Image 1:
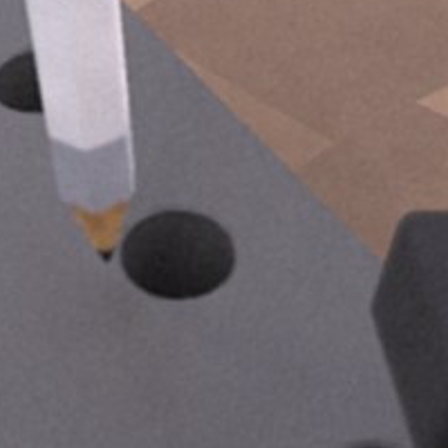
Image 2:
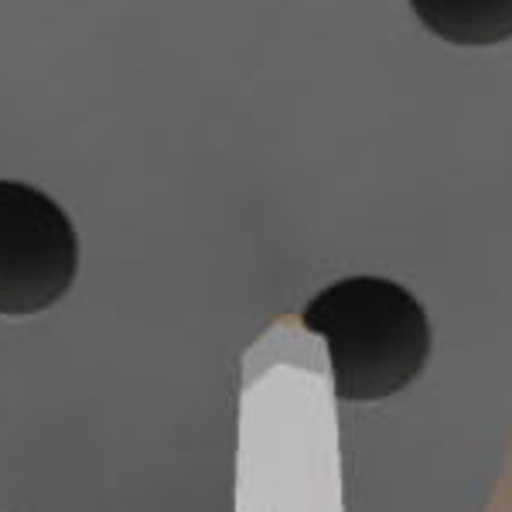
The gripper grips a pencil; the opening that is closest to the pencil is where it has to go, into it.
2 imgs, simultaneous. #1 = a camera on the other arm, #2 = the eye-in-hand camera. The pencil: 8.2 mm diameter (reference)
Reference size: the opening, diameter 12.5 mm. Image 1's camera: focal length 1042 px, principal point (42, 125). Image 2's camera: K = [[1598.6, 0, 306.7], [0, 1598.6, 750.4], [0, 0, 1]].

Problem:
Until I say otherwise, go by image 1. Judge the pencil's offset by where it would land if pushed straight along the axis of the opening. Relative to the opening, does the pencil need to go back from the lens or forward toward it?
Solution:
Back from the lens, 2 mm.
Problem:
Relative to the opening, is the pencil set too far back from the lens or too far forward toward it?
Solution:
Too far forward toward the lens, 2 mm.
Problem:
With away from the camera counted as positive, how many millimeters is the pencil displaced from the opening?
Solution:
-2 mm
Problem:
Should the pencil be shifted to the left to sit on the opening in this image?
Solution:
No
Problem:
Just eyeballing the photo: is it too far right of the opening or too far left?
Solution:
It's too far left.
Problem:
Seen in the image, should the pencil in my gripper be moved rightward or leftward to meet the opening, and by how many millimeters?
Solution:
Rightward, 8 mm
